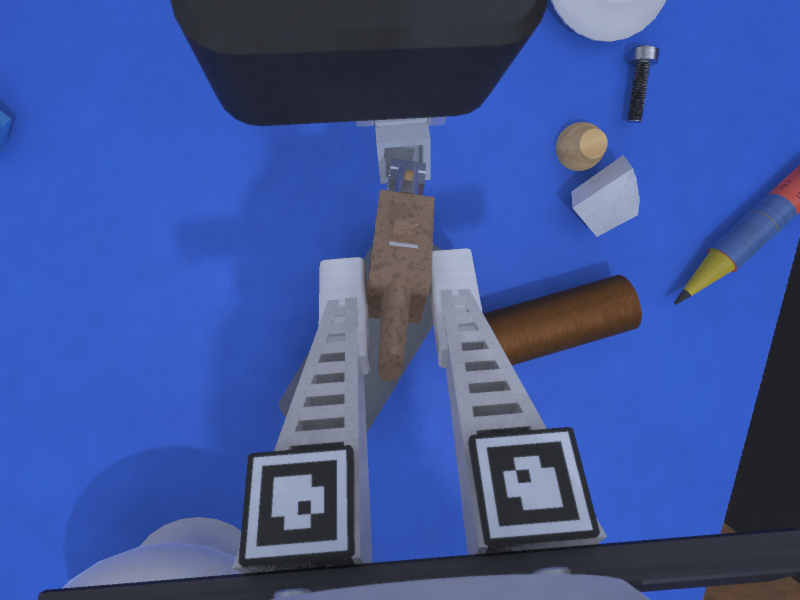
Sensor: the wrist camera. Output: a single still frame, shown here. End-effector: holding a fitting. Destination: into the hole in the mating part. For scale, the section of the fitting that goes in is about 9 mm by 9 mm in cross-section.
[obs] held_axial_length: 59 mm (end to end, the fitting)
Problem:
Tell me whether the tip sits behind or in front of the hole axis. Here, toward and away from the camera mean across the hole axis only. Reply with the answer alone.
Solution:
in front
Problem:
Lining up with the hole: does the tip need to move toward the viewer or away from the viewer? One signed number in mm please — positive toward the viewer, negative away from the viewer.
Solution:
-1.9
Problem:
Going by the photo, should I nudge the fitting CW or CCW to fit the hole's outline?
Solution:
Nudge it 10° CCW.
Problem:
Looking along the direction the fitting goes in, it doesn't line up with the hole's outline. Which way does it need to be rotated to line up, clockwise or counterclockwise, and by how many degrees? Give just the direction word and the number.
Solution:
counterclockwise 10
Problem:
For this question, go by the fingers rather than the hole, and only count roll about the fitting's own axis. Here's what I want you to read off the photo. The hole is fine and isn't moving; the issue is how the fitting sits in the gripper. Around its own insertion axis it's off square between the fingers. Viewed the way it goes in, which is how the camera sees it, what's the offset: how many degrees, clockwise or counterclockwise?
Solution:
10 degrees clockwise
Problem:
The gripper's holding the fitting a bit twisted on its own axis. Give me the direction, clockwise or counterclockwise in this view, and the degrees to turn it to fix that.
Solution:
Counterclockwise, 10°
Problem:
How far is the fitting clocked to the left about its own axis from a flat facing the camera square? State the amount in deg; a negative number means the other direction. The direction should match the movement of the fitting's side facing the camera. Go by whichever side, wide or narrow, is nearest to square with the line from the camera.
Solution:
-4
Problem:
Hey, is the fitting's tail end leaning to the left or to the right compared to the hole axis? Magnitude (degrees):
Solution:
left, 7°
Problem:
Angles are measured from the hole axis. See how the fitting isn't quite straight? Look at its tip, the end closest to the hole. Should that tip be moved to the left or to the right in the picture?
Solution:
Left
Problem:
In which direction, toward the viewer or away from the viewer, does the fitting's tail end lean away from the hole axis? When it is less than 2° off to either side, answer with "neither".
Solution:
toward
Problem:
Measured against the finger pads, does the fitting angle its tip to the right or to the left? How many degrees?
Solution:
right, 7°
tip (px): (406, 173)
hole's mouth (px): (404, 162)
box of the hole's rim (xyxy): [384, 145, 423, 177]
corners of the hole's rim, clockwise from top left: (384, 148), (422, 145), (423, 174), (387, 177)
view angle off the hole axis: 41°
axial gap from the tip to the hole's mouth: 6.6 mm
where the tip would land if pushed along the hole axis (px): (404, 156)
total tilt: 8°
